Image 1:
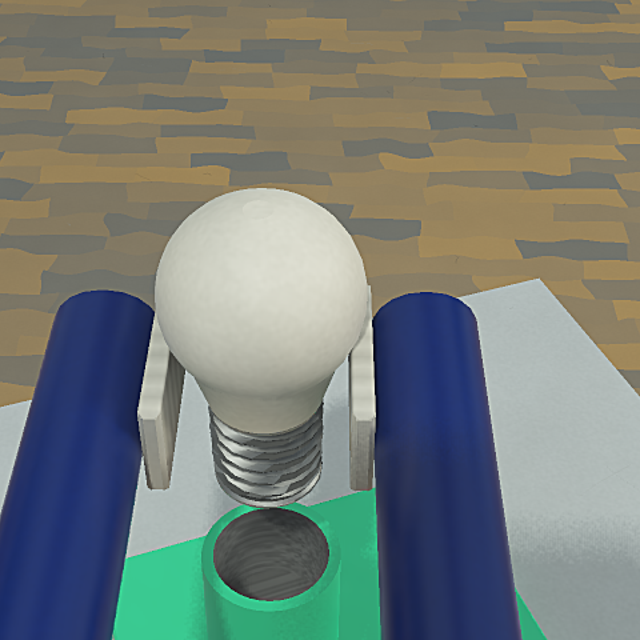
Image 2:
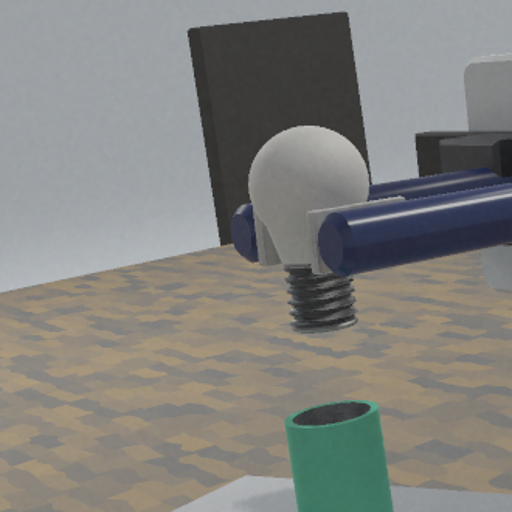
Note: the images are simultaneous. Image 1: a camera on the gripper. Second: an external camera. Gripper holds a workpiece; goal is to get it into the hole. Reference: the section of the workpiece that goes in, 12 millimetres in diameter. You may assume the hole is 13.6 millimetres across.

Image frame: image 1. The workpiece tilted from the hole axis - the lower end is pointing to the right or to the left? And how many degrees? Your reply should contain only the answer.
right, 1°
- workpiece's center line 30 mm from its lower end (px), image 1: (259, 252)
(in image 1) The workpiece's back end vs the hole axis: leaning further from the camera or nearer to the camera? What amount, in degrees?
nearer, 2°
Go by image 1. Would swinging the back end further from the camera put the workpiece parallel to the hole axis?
yes
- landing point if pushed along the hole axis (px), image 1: (270, 560)
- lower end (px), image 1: (268, 468)
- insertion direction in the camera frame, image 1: [-0.01, 0.81, 0.59]
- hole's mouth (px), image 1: (271, 552)
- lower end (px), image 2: (324, 326)
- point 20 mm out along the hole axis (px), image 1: (268, 430)
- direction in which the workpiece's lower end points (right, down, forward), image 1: [0.00, 0.79, 0.62]
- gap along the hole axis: 15 mm
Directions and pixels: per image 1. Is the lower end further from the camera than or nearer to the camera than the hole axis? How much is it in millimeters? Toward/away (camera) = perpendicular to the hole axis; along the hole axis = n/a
nearer, 1 mm
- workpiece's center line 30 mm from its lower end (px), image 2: (306, 155)
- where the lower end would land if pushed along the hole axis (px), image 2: (337, 412)
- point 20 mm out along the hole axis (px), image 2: (315, 302)
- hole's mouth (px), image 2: (331, 413)
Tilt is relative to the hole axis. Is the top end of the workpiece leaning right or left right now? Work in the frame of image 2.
Right
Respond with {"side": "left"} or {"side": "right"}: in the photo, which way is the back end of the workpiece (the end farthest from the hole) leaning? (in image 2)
{"side": "right"}
